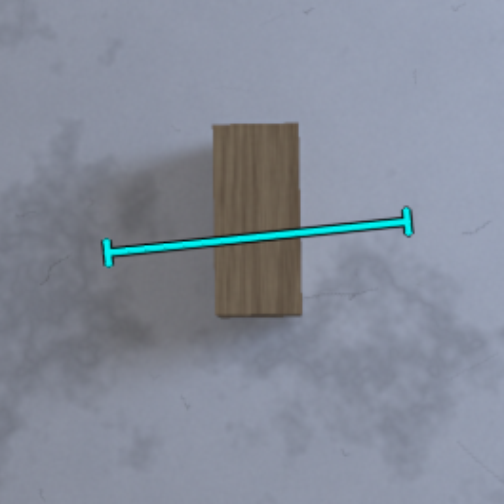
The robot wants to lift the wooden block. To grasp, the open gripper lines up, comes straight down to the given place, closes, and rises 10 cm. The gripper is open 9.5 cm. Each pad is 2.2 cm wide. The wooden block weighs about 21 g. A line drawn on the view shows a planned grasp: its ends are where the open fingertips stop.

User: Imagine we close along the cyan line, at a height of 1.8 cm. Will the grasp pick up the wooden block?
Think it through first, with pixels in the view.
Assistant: Open fingertips: [107, 252] and [407, 221]
Way in: clear.
The fingers overlap it by 0.4 cm from their tips.
Width at the pads: 2.8 cm
Once gripped, the pads press on it head-on.
Weight: about 21 g
Center of mass: [258, 224], 0.5 cm horizontally from the middle of where it's gripped
The pads can hold that.
Answer: Yes
